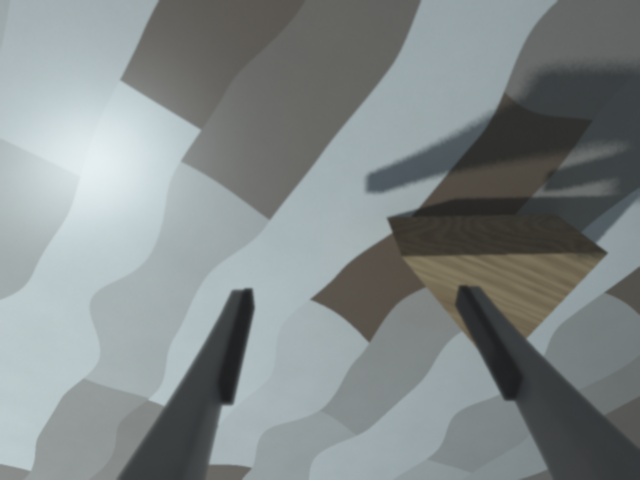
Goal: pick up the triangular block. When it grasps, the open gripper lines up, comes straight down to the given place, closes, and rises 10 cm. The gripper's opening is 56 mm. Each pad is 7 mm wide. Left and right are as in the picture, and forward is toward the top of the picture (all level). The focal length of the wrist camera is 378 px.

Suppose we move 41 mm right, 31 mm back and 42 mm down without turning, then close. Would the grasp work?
No.

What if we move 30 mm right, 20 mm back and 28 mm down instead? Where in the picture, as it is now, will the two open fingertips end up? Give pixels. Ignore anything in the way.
(351, 295) and (503, 293)

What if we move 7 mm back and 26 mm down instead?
(266, 268) and (427, 266)

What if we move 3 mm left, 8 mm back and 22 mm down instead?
(257, 279) and (422, 276)

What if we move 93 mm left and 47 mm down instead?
(31, 224) and (176, 222)

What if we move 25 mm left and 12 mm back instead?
(172, 332) and (364, 329)
